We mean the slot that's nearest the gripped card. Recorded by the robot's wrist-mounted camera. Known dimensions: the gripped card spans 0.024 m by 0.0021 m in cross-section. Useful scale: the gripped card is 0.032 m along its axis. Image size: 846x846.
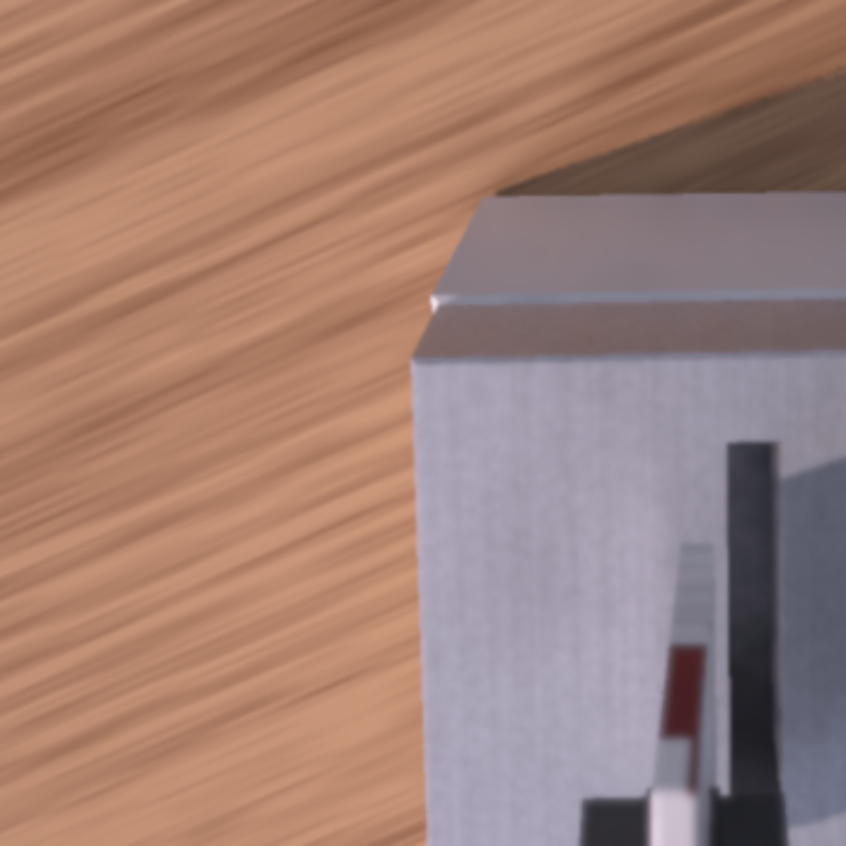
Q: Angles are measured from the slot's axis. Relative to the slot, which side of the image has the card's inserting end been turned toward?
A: Right
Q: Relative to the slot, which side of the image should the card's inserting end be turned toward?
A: Left
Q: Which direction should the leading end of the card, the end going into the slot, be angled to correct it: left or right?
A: left
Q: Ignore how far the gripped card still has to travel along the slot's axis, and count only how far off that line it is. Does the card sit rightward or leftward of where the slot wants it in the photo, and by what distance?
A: Leftward, 4 mm
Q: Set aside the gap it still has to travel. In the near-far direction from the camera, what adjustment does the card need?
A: Move it nearer the camera.
